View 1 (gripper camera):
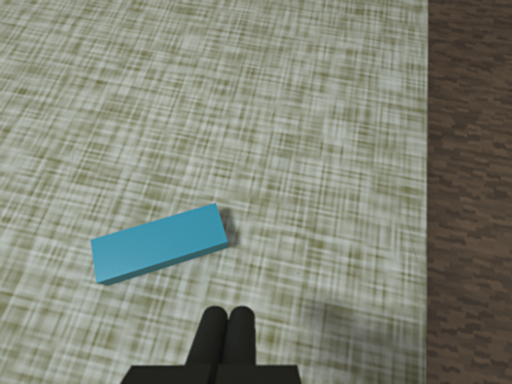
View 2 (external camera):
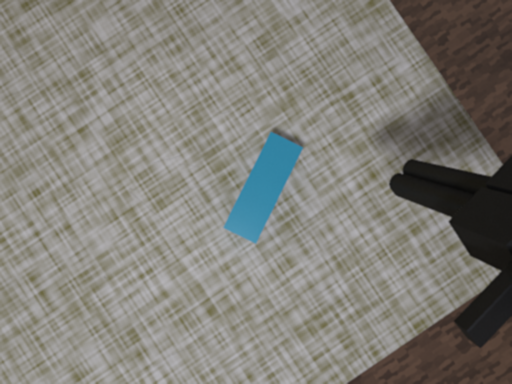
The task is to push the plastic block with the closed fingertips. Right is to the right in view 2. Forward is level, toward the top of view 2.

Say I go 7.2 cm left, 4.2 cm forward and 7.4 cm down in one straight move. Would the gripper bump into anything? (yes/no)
no
